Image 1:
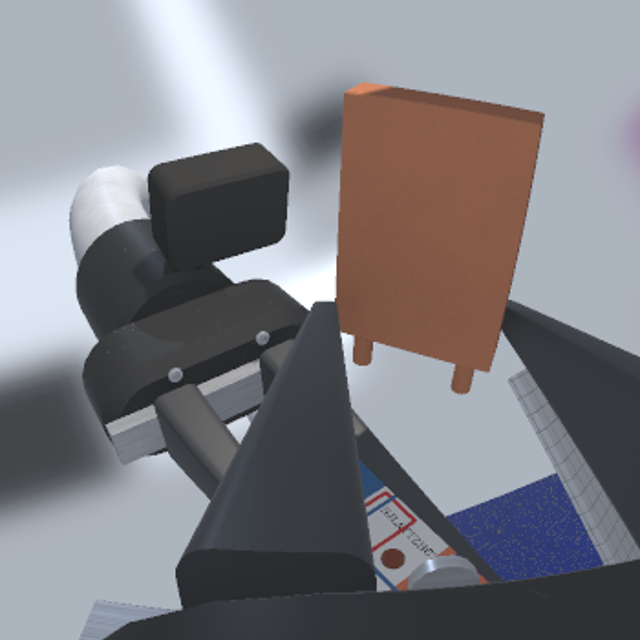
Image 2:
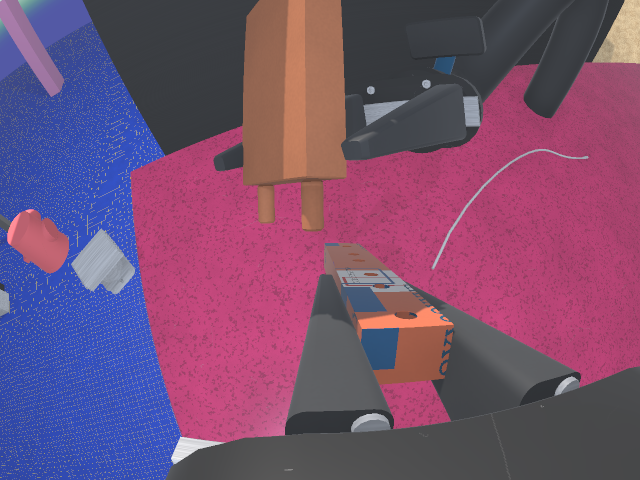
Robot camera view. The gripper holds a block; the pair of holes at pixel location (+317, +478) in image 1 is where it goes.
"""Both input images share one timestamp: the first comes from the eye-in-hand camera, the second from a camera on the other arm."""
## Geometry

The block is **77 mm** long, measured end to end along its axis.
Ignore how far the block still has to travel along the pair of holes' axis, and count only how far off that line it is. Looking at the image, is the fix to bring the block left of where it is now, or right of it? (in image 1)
The fix is to bring it left.
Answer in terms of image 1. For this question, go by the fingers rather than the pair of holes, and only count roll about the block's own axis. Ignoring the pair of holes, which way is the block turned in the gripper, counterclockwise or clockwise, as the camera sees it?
It's turned clockwise in the gripper.
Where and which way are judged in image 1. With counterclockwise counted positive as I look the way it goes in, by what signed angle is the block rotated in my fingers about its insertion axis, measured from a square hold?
-25°
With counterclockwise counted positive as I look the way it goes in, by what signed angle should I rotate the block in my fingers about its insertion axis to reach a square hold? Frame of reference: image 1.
25°
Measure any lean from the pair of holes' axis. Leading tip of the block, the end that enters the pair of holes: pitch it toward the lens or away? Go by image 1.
Away
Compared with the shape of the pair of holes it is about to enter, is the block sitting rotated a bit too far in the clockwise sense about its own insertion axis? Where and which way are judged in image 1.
No
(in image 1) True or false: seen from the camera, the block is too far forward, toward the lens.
False
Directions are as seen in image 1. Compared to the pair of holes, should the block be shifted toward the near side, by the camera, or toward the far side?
Toward the near side, 21.7 mm.
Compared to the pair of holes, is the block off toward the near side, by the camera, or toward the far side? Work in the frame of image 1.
Toward the far side, 21.7 mm.
